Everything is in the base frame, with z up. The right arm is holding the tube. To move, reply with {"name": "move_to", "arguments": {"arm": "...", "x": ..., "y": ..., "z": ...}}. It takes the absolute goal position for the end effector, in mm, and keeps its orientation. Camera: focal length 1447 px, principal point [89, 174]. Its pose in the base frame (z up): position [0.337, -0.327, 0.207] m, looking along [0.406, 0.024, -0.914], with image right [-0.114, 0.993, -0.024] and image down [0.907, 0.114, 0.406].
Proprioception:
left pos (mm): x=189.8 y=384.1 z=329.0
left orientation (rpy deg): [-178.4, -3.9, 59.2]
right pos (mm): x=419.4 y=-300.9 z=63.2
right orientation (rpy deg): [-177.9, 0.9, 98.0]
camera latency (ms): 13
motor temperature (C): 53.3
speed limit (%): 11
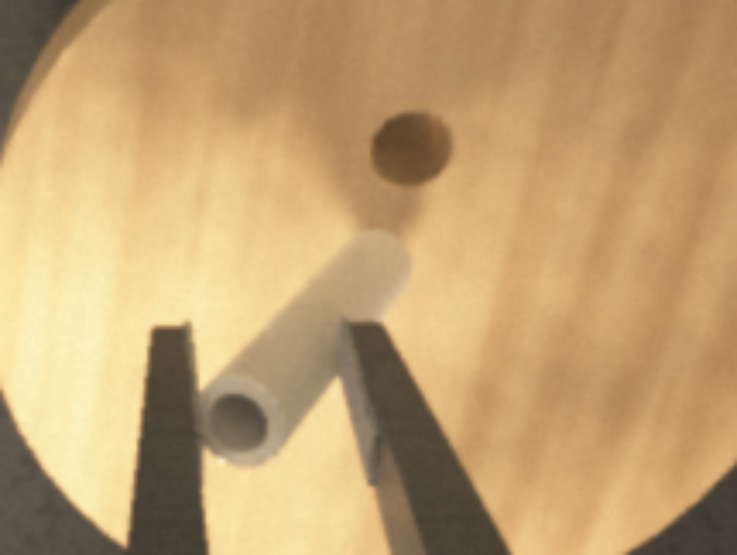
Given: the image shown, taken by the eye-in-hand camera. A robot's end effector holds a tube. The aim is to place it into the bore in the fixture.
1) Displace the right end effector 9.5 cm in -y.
{"name": "move_to", "arguments": {"arm": "right", "x": 419.4, "y": -395.9, "z": 63.2}}
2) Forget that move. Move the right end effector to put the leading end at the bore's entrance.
{"name": "move_to", "arguments": {"arm": "right", "x": 406.9, "y": -296.4, "z": 51.4}}
